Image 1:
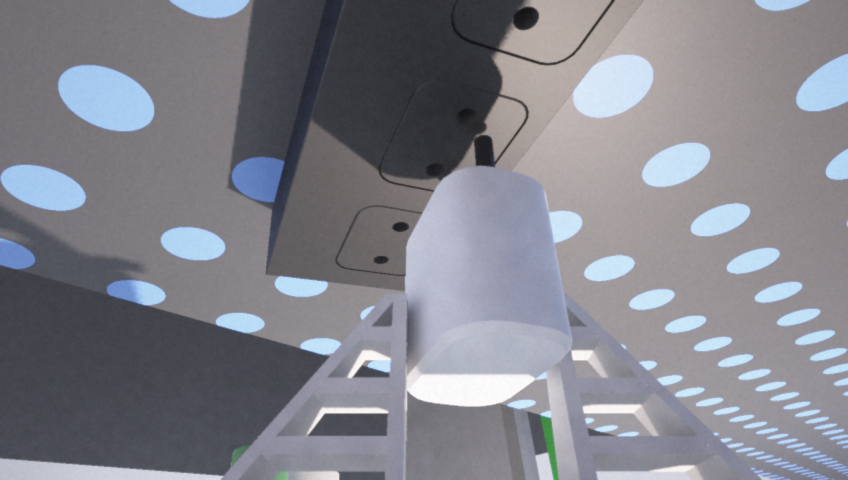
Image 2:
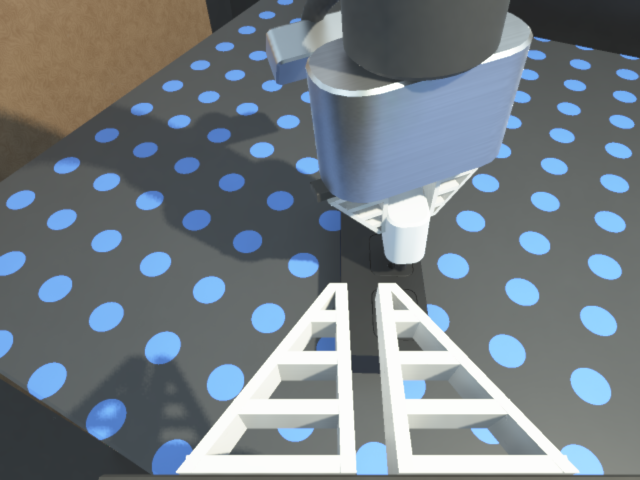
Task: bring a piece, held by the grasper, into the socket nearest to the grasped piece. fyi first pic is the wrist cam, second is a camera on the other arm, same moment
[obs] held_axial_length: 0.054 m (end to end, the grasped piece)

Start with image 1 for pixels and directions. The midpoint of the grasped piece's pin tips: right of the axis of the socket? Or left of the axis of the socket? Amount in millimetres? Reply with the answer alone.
Right, 3.5 mm

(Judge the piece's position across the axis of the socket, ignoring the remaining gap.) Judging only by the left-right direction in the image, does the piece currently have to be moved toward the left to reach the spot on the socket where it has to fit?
Yes

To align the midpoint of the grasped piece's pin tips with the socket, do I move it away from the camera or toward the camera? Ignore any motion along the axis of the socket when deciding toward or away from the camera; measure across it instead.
Toward

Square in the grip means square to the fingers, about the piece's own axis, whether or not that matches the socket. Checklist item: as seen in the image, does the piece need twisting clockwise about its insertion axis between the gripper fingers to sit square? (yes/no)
No

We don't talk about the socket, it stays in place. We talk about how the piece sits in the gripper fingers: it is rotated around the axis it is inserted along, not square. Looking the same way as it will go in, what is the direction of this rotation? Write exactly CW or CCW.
CW

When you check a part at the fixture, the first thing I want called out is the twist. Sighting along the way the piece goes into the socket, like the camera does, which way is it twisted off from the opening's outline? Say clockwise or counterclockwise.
counterclockwise

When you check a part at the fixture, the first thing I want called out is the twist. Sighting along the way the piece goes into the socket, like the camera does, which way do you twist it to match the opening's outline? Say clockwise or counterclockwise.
clockwise

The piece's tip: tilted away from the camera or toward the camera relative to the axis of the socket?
Away

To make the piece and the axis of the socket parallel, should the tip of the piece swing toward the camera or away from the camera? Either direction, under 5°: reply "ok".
ok

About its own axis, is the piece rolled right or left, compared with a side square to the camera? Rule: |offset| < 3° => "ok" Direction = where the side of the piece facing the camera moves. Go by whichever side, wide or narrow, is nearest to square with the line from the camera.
Right

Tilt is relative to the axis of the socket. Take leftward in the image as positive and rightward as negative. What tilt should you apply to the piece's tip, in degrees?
4°

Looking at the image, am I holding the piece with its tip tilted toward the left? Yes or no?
No
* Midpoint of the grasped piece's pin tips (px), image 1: (467, 166)
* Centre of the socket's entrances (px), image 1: (450, 144)
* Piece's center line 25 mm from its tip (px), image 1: (473, 248)
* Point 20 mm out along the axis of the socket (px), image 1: (459, 209)
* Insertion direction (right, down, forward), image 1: [-0.08, -0.83, 0.56]
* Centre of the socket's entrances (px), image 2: (390, 254)
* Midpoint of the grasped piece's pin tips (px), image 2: (400, 256)
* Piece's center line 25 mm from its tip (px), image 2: (402, 232)
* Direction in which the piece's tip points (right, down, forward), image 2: [0.10, 0.63, 0.77]
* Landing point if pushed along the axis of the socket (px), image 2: (400, 258)
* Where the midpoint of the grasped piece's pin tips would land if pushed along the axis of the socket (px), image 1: (466, 159)
